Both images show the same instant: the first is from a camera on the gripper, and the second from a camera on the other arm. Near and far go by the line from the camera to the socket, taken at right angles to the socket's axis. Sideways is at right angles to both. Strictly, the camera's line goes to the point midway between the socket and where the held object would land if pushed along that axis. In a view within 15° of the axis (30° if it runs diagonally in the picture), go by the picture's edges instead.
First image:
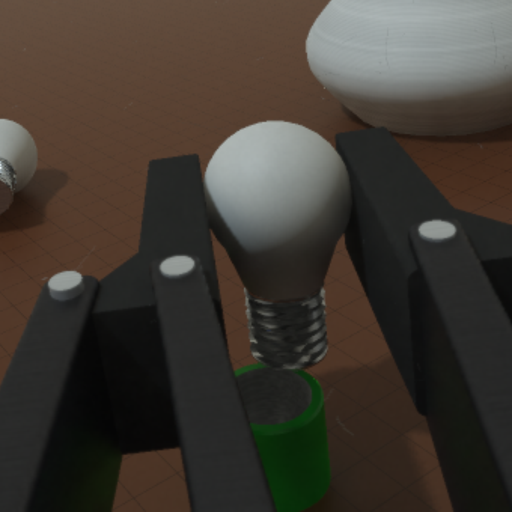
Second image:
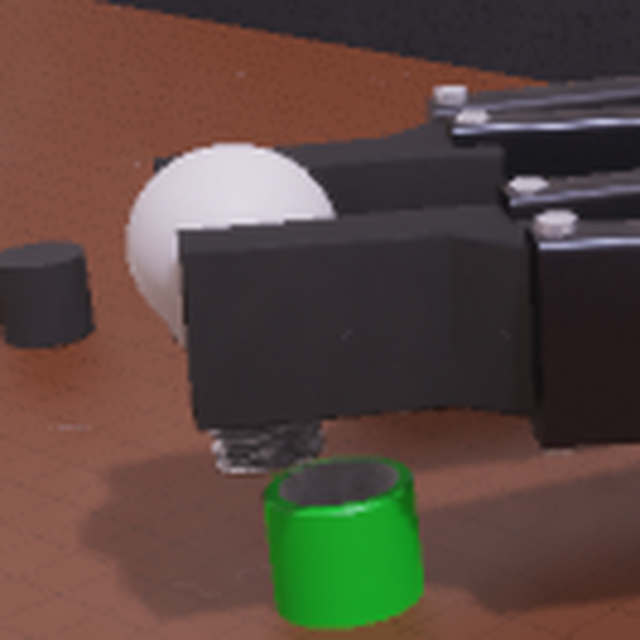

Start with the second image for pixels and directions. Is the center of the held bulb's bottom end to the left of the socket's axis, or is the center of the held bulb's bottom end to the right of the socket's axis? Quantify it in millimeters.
left, 7.8 mm
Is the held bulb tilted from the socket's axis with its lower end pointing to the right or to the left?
right
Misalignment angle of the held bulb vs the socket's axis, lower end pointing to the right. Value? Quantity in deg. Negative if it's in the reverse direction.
2.7
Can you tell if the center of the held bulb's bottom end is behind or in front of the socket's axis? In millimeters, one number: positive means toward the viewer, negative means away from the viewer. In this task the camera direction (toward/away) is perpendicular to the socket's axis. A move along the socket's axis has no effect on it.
-4.4
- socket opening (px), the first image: [267, 394]
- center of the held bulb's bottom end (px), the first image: [289, 350]
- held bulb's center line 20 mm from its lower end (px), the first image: [280, 247]
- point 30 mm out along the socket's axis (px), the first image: [249, 237]
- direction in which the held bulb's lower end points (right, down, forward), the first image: [0.12, 0.96, 0.24]
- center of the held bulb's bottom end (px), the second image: [271, 457]
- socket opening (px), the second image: [338, 482]
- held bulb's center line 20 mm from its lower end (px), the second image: [246, 314]
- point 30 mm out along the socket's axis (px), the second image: [315, 266]
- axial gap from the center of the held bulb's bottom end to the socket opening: 3.0 mm
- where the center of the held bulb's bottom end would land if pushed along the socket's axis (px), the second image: [273, 478]
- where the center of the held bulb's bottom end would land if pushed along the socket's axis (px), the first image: [290, 364]
